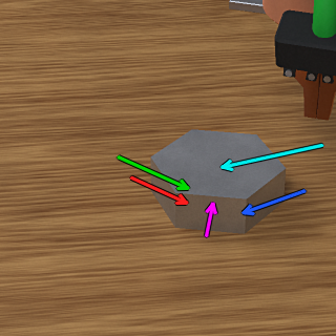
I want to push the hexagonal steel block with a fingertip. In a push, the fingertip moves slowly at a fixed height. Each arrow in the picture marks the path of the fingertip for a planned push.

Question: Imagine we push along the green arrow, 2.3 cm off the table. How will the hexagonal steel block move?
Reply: It slides, and turns counterclockwise by about 30° (seen from above).
